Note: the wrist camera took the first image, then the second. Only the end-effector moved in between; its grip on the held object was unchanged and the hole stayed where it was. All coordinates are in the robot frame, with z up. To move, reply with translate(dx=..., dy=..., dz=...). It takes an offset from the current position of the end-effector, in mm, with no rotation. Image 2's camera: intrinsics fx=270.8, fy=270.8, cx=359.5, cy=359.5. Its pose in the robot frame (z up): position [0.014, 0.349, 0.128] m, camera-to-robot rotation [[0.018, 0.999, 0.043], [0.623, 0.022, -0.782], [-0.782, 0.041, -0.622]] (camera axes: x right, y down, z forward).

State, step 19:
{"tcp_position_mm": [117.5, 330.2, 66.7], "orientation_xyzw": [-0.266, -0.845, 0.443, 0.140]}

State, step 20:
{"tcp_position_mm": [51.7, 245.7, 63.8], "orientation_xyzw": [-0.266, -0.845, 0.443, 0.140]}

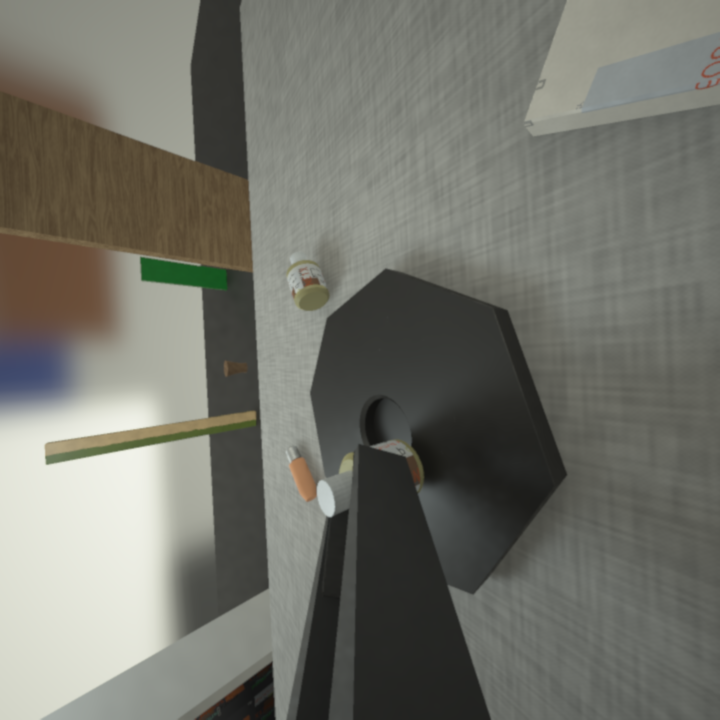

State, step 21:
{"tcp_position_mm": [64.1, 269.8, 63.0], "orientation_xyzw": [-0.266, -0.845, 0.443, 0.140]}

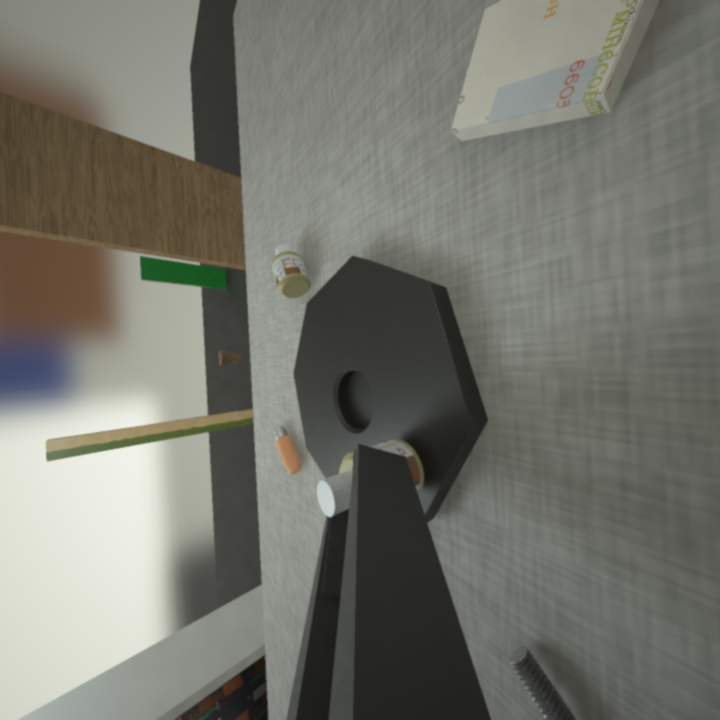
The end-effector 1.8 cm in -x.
translate(dx=-18.0, dy=0.0, dz=0.0)

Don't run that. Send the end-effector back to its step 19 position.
translate(dx=53.4, dy=60.4, dz=3.7)

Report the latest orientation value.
[-0.266, -0.845, 0.443, 0.140]
